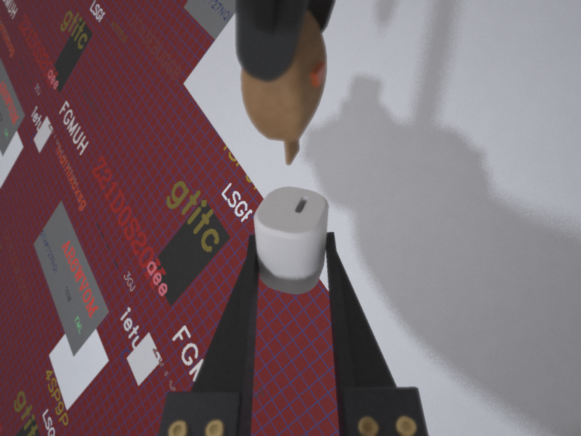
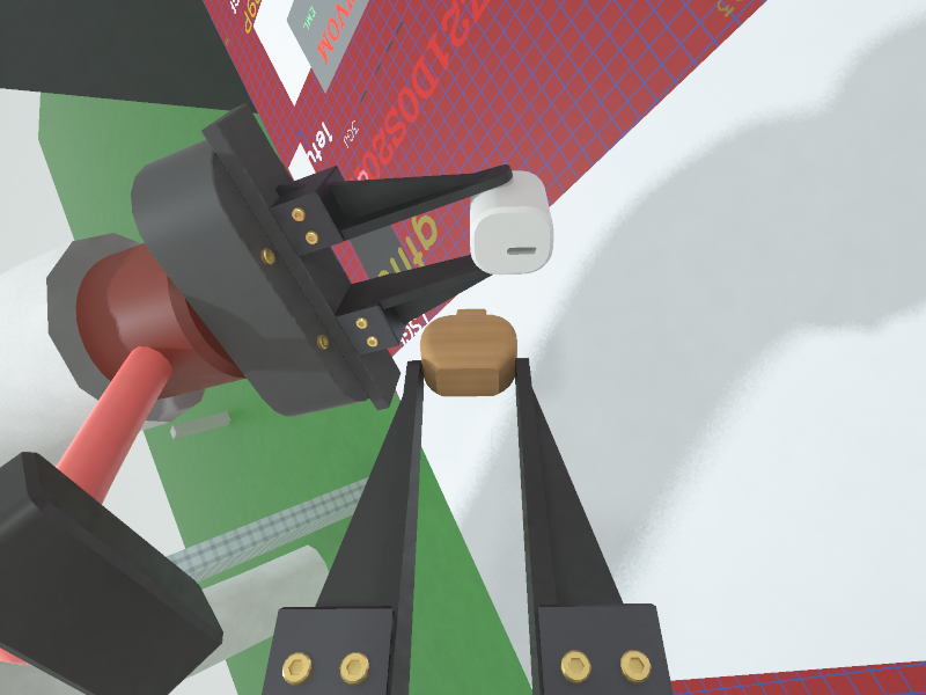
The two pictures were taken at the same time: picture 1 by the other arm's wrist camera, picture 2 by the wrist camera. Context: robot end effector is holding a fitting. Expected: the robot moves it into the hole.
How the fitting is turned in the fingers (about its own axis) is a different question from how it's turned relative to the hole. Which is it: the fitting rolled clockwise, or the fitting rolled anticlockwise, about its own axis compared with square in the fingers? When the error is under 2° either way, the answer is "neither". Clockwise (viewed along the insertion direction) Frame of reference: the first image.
neither
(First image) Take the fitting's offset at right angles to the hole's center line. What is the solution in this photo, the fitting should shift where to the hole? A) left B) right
B
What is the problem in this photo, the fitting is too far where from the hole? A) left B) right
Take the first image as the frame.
A
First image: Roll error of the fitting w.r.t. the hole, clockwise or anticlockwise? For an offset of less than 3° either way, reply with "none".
none
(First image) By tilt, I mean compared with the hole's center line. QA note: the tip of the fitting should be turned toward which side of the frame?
Left
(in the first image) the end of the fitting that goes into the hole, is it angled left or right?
right
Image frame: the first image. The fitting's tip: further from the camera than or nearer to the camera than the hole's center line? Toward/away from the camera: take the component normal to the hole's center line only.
Nearer
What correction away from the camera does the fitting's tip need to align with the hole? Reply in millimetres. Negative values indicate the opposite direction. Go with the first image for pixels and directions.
14.2
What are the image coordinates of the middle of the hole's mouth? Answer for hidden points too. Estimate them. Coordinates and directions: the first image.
(301, 204)
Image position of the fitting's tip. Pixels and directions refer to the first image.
(293, 156)
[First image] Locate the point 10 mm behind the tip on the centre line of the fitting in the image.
(290, 117)
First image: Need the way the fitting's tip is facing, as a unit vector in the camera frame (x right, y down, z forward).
[0.07, 0.74, 0.67]
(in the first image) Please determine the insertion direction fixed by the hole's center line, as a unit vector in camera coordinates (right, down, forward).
[0.01, 0.74, 0.67]
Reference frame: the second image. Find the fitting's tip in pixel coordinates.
(471, 310)
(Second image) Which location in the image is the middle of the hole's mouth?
(522, 250)
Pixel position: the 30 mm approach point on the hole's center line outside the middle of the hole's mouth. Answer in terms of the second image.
(529, 310)
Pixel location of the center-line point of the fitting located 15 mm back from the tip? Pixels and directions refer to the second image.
(469, 344)
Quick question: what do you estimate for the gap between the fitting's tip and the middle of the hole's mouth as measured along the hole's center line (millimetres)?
26.2
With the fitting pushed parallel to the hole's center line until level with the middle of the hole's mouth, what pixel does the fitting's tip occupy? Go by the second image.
(472, 259)
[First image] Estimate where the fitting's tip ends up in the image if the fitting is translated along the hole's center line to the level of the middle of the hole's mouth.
(293, 236)
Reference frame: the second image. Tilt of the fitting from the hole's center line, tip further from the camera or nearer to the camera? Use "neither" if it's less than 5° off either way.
neither
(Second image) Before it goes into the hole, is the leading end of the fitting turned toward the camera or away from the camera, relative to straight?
away
